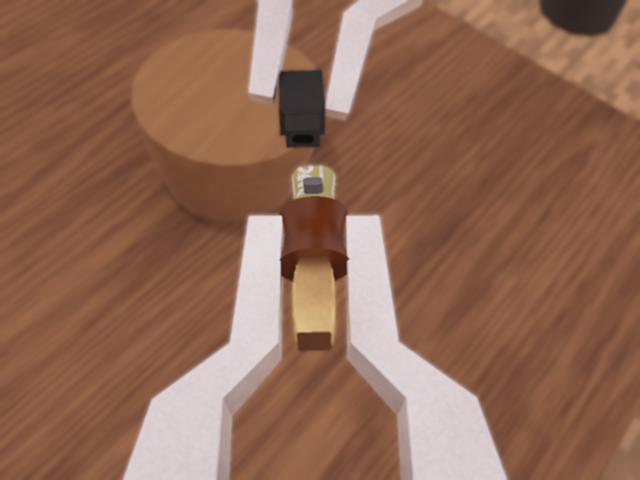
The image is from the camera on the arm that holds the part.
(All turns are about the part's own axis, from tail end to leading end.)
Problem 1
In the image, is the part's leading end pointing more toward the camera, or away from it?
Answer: Away
